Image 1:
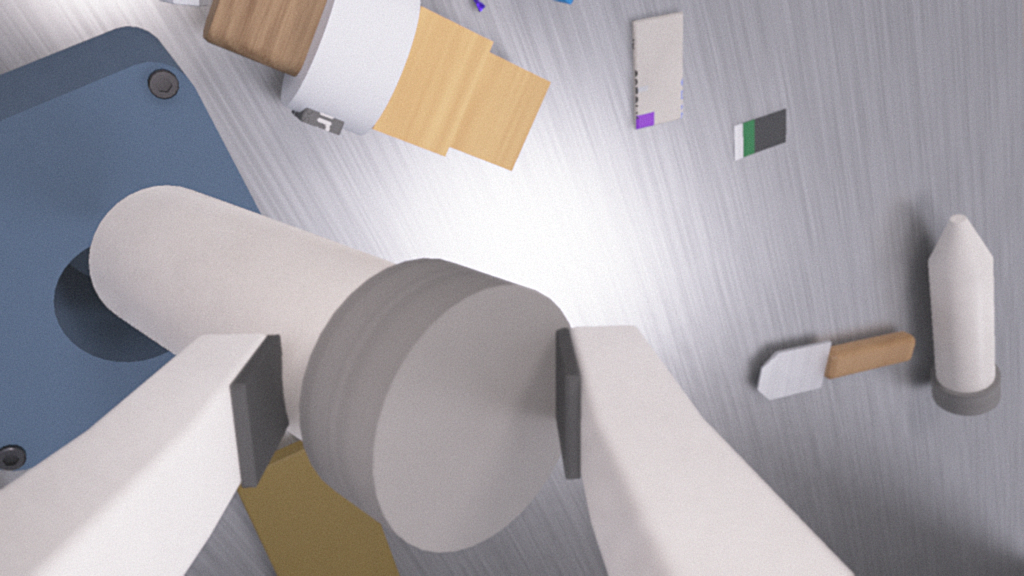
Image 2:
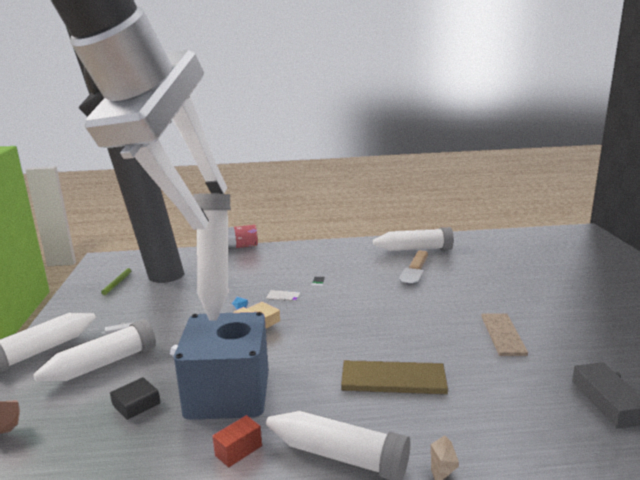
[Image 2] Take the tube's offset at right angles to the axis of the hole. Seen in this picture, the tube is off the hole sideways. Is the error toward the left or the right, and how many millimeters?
Toward the left, 17.2 mm
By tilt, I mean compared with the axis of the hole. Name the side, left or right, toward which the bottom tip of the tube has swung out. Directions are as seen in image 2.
left
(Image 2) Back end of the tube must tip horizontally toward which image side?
Left
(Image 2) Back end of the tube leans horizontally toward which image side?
Right
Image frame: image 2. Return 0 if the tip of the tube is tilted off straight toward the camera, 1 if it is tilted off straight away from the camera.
0
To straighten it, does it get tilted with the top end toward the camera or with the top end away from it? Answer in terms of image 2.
Top toward
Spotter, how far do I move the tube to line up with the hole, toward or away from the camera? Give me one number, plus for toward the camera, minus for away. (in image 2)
+9.5 mm
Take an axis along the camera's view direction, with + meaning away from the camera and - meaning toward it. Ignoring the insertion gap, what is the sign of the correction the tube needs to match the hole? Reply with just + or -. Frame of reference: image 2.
-
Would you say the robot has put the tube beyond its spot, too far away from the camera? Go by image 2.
Yes
